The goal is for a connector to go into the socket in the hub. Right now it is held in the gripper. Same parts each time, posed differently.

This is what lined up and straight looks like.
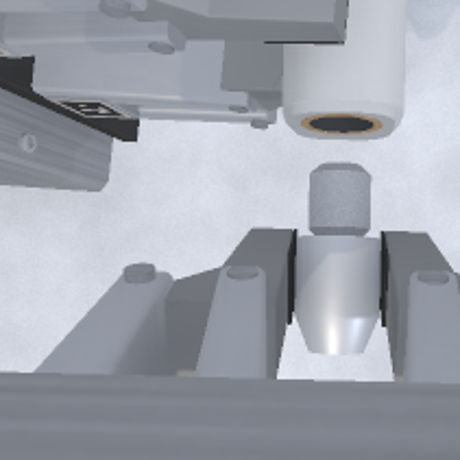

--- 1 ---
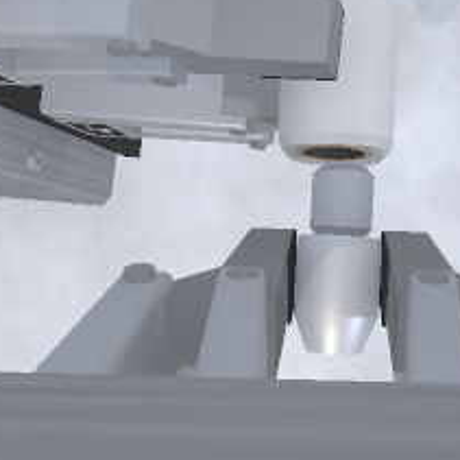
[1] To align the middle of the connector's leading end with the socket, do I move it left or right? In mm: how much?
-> Left, 2.1 mm

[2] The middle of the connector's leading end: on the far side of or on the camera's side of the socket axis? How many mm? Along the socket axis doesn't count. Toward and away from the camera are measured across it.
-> Camera's side, 6.8 mm
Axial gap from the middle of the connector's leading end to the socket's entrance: 3.8 mm

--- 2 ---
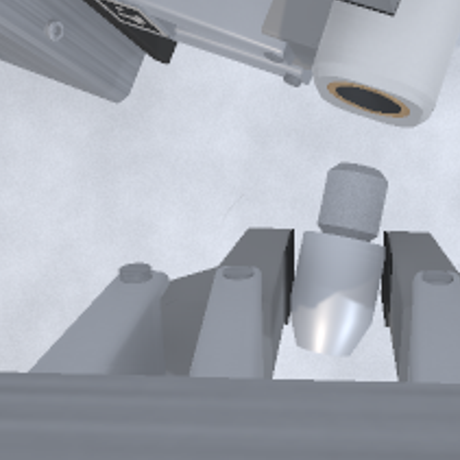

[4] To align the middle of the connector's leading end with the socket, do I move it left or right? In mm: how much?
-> Left, 2.4 mm

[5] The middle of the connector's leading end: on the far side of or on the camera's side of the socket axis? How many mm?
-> Far side, 5.9 mm
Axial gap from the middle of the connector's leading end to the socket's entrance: 11.4 mm

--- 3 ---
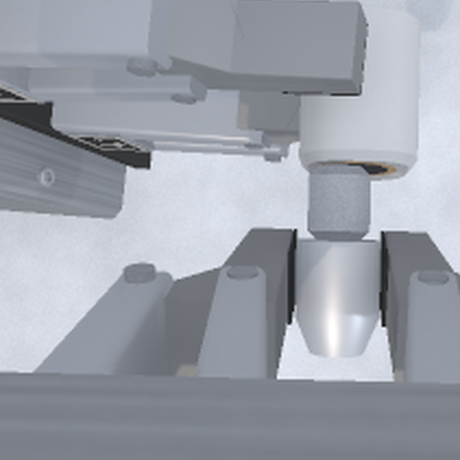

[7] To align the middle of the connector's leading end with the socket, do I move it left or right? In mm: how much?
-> Right, 3.3 mm
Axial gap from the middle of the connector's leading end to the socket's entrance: 0.6 mm

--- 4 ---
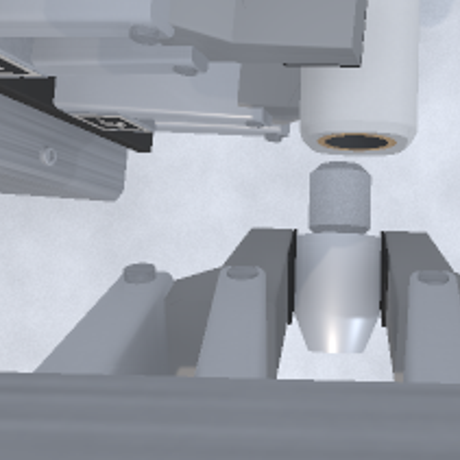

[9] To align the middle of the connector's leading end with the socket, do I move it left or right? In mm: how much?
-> Right, 3.0 mm

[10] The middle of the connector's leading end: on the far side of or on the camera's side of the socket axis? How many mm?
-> Camera's side, 4.1 mm
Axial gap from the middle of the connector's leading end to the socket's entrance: 5.7 mm

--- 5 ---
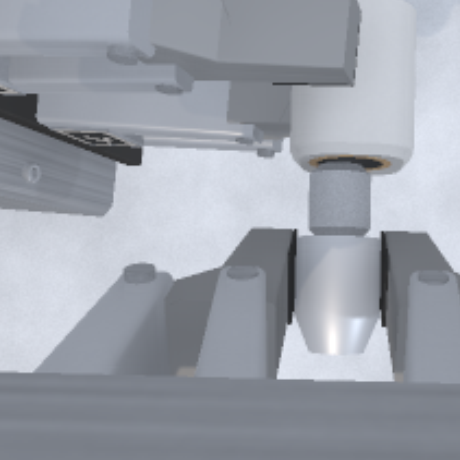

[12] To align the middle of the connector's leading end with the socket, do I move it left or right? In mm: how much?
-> Right, 1.8 mm

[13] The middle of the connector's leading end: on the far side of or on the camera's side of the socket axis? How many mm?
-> Far side, 1.0 mm
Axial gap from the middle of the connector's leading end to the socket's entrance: 0.4 mm

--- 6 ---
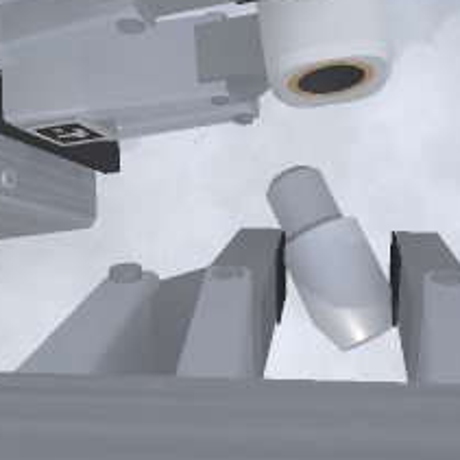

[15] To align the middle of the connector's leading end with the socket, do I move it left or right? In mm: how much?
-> Right, 10.7 mm

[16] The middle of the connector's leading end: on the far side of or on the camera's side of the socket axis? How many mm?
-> Far side, 11.0 mm
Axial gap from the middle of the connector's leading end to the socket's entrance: 13.9 mm

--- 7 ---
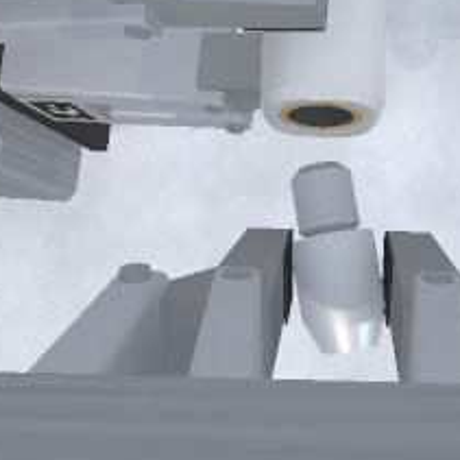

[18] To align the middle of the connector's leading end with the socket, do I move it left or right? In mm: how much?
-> Right, 0.1 mm

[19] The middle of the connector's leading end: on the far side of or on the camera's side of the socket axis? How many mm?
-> Far side, 3.4 mm
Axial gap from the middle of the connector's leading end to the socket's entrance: 9.1 mm
